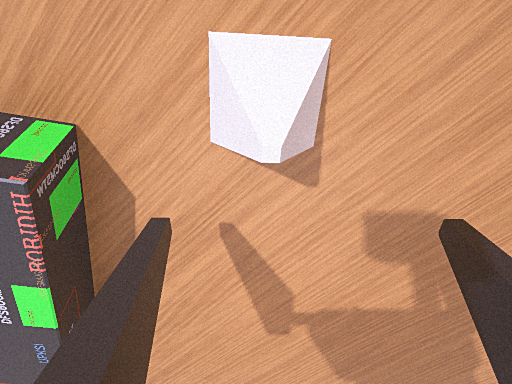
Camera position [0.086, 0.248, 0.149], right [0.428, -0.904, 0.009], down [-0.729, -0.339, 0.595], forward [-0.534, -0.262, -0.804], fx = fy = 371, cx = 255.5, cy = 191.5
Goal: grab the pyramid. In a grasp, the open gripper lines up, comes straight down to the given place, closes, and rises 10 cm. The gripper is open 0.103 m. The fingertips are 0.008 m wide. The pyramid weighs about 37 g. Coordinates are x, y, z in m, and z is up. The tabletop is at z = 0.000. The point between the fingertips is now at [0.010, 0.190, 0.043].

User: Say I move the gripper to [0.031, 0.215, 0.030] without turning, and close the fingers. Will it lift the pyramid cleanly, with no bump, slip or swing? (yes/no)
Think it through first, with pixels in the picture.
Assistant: Open fingertips: [128, 136] and [412, 139]
Their height above the table: 0.030 m
Way in: clear.
The fingers overlap it by 0.019 m from their tips.
Width at the pads: 0.021 m
Once gripped, the pads press on it about 25° from head-on.
Weight: about 37 g
Center of mass: [267, 108], 0.005 m horizontally from the middle of where it's gripped
The pads can hold that.
Answer: yes

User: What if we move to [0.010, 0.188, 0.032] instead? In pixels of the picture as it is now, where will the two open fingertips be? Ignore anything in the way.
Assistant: [179, 207] and [432, 208]

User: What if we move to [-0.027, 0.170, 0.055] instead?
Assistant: [182, 318] and [426, 318]

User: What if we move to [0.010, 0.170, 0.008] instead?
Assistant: [223, 188] and [442, 189]
